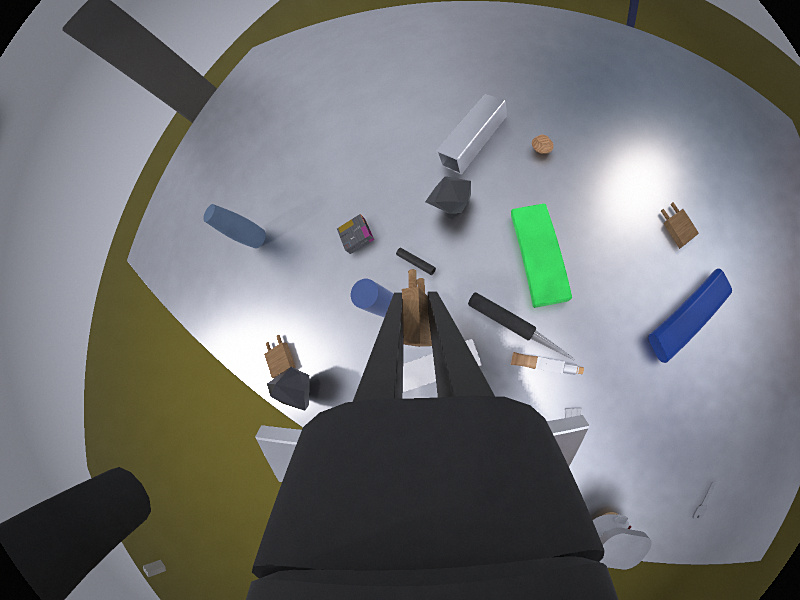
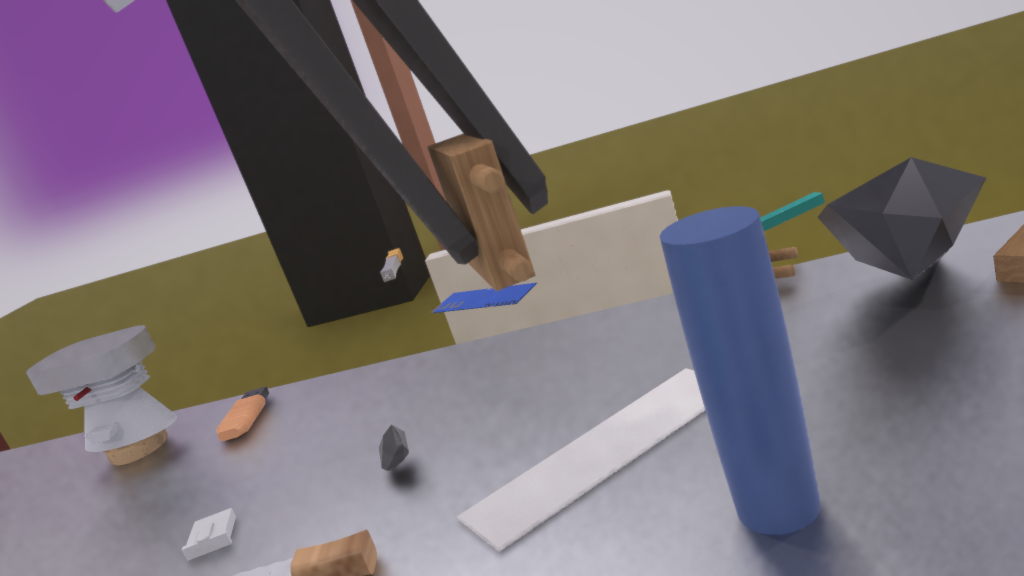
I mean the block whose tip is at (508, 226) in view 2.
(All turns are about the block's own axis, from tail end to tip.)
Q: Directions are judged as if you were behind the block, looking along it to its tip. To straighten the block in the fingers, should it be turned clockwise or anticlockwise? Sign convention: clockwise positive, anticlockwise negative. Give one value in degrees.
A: 16
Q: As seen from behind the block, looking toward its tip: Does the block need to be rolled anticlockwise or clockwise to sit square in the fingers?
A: clockwise
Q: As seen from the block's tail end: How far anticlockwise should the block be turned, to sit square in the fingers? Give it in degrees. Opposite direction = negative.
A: -16
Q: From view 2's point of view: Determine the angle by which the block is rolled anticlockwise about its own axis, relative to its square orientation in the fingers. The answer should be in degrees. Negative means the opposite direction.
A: -16
